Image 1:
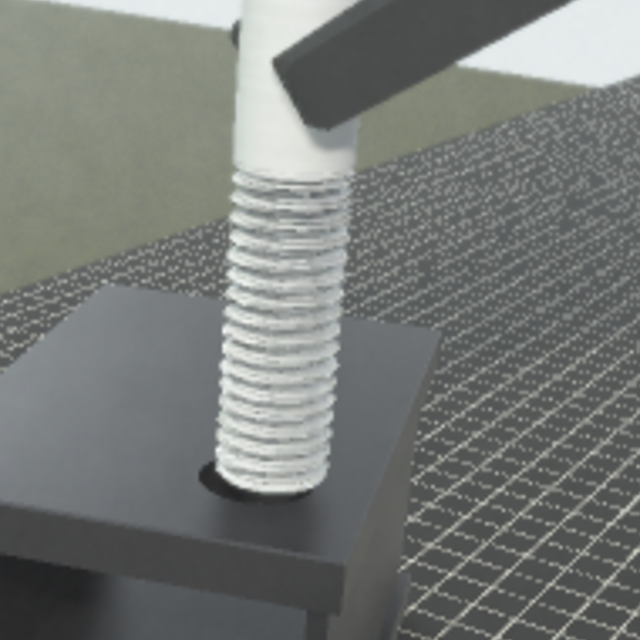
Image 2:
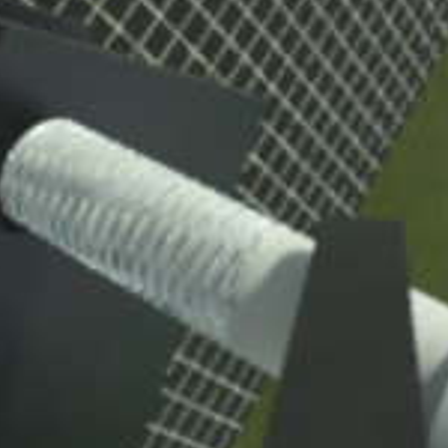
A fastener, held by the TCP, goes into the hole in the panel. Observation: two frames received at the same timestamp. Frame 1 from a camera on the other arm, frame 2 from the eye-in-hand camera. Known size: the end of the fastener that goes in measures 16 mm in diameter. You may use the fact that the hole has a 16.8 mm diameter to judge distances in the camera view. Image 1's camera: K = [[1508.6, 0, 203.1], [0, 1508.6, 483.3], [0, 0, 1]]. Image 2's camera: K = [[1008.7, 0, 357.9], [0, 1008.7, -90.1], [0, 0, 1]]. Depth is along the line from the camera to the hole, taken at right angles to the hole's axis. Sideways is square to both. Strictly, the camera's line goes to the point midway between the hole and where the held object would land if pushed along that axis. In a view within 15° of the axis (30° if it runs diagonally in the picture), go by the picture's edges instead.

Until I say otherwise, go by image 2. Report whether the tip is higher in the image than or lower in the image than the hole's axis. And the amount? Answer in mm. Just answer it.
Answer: Higher, 1.5 mm
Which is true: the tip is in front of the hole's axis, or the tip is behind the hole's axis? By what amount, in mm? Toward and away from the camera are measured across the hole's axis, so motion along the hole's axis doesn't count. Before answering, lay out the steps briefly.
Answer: Image 2: tip at [42, 169], hole at [38, 179]
Image 1: tip at [271, 471], hole at [256, 478]
Let g be the gap along the axis, d the offset away from image 2's camera, and s the offset downward in image 2
s ≈ -1.5 mm
In image 2 it looks -0.2 mm out along the axis: 0.72 g + 0.7 d = -0.2
In image 1 it looks 1.9 mm across the axis (right is positive): -0.89 d + 0.45 s = 1.9
Solving: g = 2.5 mm, d = -2.9 mm
Answer: In front, 2.9 mm
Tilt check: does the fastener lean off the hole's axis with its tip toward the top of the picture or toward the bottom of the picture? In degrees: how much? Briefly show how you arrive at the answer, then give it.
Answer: Tip at [42, 169]
50 mm back along its center line: [310, 315]
If it were straight, that would be at [307, 318]
The difference has a component of 4.1 px toward the top of the picture
At about 9.0 px/mm, that's 4.1 / 9.0 = 0.5 mm
Its rear end leans asin(0.5 / 50) = 1° that way, so its tip points toward the bottom of the picture
Answer: Down, 1°
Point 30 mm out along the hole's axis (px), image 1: [272, 275]
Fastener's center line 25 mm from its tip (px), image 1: [283, 300]
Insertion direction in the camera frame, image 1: [-0.06, 0.90, 0.42]
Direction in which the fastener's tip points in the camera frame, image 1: [-0.05, 0.90, 0.43]
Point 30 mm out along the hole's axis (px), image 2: [179, 260]
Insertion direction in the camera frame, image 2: [-0.80, -0.21, 0.56]
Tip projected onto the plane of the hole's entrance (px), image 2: [31, 163]
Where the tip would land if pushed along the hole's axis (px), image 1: [270, 487]
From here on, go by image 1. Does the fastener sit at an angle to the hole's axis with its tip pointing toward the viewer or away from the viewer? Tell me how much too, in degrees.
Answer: 0°
